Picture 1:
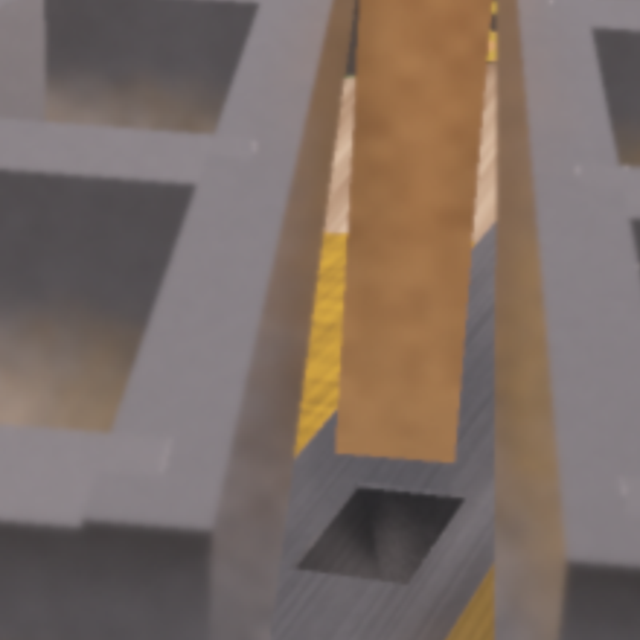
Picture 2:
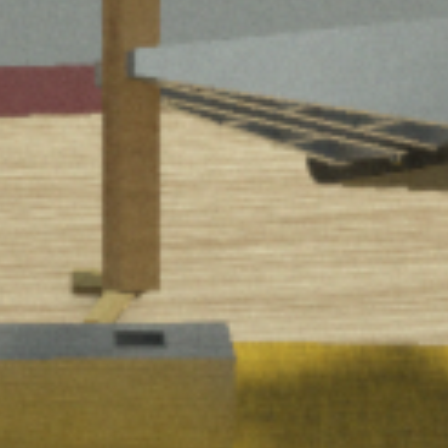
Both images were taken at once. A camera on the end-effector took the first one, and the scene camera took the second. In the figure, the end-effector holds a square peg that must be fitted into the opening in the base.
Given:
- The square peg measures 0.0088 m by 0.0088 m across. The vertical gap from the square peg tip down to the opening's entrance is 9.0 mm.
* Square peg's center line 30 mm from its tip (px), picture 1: (421, 70)
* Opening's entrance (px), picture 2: (139, 338)
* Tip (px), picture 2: (131, 291)
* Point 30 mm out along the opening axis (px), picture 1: (282, 174)
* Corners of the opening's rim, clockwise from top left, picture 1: (357, 483), (465, 495), (406, 582), (293, 566)
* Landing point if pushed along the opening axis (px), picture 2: (131, 333)
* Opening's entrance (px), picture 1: (380, 530)
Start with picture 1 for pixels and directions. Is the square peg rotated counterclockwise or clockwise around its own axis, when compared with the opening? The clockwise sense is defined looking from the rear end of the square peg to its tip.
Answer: Counterclockwise
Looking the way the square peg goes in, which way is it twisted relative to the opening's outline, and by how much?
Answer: Counterclockwise, 25°
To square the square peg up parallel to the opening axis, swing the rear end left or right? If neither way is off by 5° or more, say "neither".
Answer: Left
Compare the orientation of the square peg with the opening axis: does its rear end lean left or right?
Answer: Right
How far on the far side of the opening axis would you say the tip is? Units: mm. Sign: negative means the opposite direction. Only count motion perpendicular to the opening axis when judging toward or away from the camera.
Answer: -0.6
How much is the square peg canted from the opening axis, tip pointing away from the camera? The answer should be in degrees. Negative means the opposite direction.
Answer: 13
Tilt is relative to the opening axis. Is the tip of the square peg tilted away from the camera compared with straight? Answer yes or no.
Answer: yes
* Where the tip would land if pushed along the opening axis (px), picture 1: (425, 520)
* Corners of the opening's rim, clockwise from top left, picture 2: (114, 331), (162, 330), (165, 346), (116, 346)
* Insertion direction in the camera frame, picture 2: [-0.01, 0.92, 0.40]
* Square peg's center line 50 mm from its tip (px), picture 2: (131, 44)
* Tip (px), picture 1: (397, 416)
